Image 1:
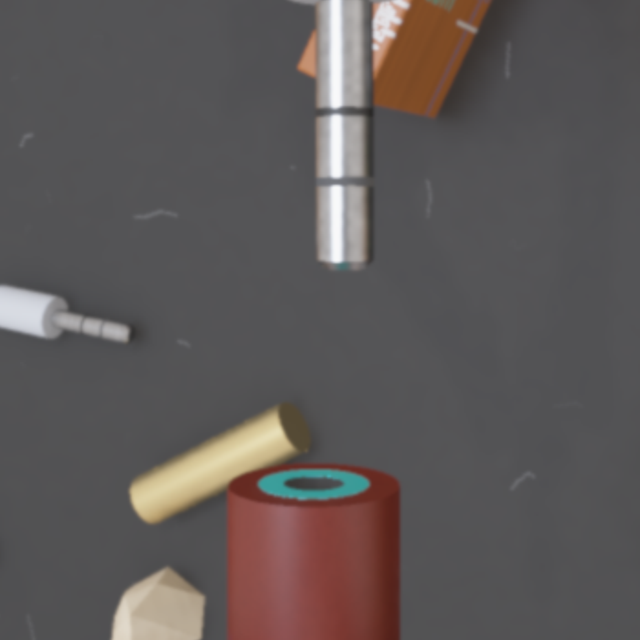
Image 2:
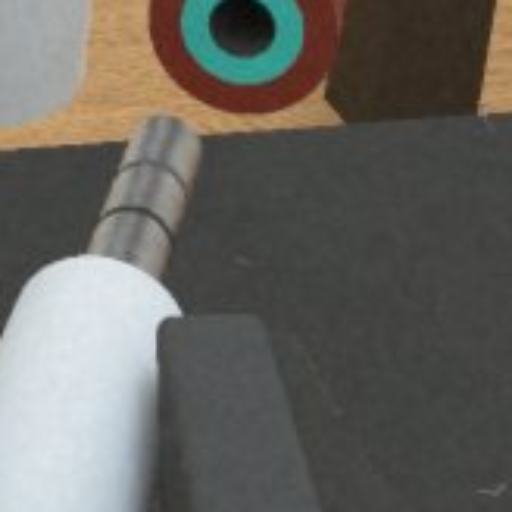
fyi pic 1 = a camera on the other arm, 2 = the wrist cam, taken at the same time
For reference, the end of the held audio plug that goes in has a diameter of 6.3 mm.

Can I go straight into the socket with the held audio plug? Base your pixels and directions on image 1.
Not yet. Shift the held audio plug 4 mm left and 1 mm to the far side. Then slide it straight in.
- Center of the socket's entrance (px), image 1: (313, 483)
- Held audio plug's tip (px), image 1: (345, 268)
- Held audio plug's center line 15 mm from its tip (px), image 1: (344, 131)
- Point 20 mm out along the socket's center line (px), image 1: (313, 302)
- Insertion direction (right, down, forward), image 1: [0.00, 1.00, 0.01]
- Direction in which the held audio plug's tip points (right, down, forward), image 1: [0.00, 1.00, 0.01]
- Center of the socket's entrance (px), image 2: (242, 26)
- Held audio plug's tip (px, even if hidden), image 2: (167, 142)
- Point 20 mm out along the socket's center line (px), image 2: (213, 120)
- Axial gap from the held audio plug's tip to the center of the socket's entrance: 24 mm
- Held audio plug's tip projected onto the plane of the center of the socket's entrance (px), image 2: (206, 29)
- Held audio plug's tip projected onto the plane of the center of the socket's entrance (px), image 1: (346, 484)
